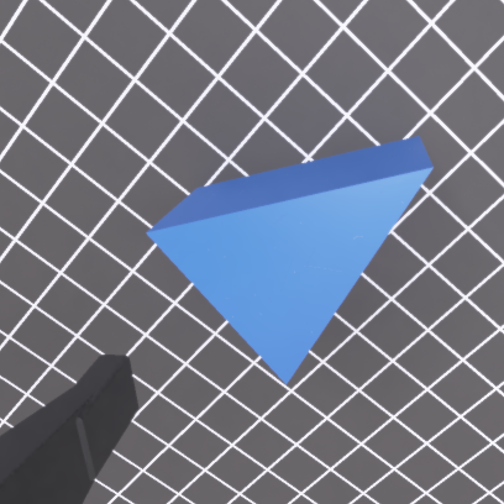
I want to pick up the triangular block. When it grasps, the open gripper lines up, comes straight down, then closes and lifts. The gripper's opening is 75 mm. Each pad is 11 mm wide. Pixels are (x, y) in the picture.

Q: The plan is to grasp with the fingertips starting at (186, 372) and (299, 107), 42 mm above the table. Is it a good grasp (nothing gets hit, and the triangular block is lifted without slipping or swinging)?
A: No
